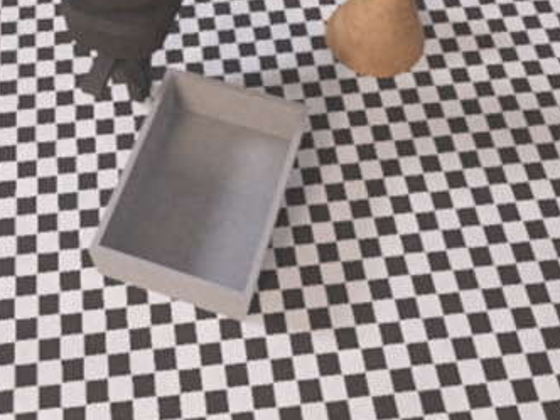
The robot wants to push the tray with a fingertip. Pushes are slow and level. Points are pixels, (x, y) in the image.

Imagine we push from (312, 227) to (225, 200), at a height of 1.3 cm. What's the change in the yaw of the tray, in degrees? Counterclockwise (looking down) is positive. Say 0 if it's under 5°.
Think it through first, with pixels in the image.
In the image, it goes mostly left.
The center of mass is at (204, 193).
The push's line passes through the center of mass.
Pushing left, through the center of mass, slides it with almost no turn.
Answer: 0
